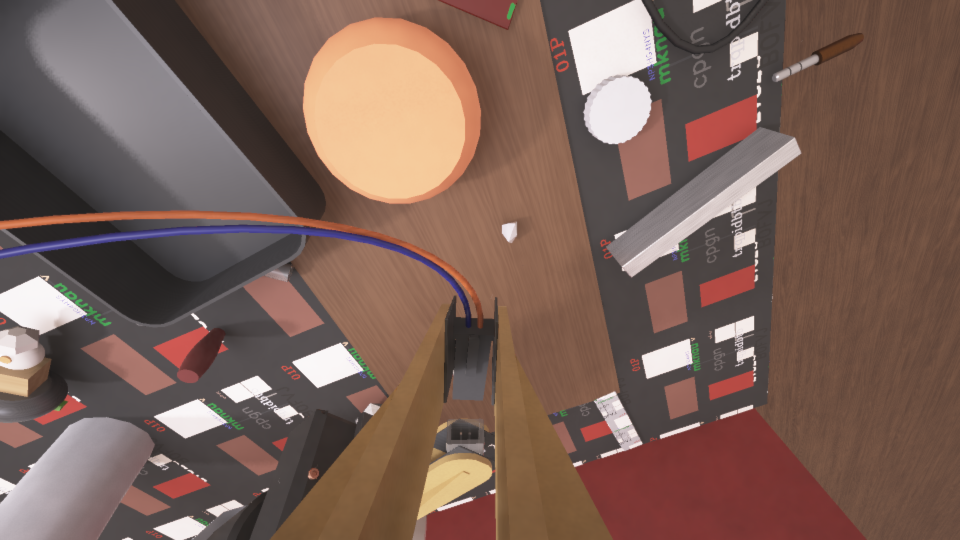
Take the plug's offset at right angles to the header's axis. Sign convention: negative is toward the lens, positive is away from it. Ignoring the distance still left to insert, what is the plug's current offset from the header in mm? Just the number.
-1.9

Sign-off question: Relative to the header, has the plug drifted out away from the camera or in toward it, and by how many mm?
In toward the camera, 1.9 mm

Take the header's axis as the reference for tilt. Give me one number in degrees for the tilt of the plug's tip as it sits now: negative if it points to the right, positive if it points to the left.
+2.2°

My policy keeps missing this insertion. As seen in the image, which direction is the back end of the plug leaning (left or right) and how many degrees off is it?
Right, 2.2 degrees
